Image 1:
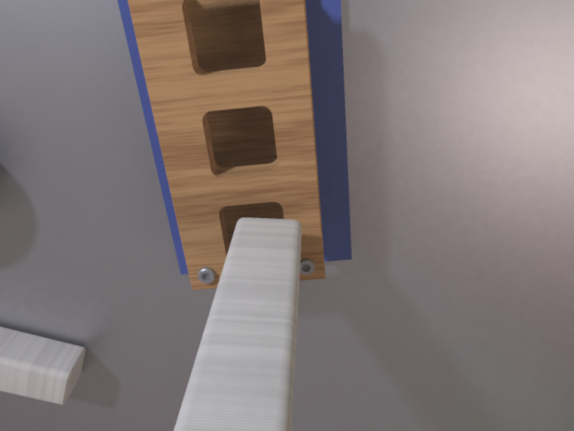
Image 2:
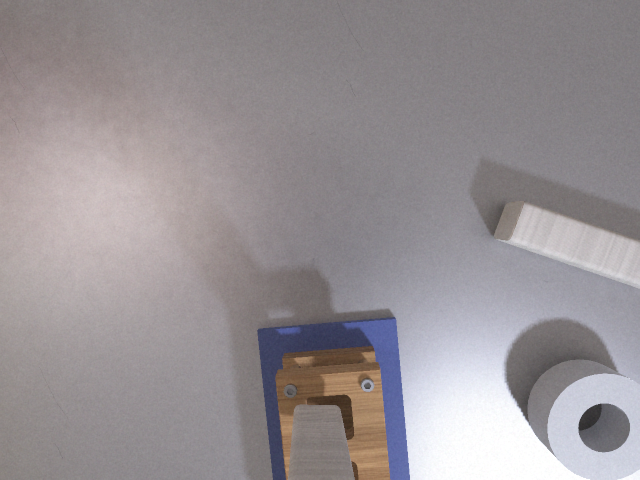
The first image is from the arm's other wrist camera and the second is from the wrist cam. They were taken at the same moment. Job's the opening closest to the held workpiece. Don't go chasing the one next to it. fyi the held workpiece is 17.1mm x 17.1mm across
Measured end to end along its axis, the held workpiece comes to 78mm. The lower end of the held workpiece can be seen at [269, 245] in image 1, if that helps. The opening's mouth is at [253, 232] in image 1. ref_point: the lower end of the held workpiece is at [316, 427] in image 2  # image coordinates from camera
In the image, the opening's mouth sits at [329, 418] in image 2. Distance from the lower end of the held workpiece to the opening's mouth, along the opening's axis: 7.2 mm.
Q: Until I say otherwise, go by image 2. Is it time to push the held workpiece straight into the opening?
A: No. Swing the held workpiece's tail end 4° left and 4° to the far side, pivoting on its tip. Turn it 7° counterclockwise, as seen from its tail end. Move the held workpiece 5 mm right. Then slide it straight in.
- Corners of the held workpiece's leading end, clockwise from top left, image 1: [238, 217], [300, 220], [298, 271], [240, 268]
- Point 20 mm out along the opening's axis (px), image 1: [249, 270]
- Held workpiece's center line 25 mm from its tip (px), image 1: [259, 307]
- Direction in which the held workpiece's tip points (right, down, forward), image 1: [0.06, -0.48, 0.88]
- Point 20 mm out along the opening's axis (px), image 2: [328, 448]
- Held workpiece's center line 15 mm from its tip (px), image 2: [317, 448]
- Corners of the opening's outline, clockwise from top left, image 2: [304, 397], [350, 394], [354, 439], [308, 442]
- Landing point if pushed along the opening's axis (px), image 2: [317, 418]
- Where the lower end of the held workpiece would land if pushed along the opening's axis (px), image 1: [269, 232]
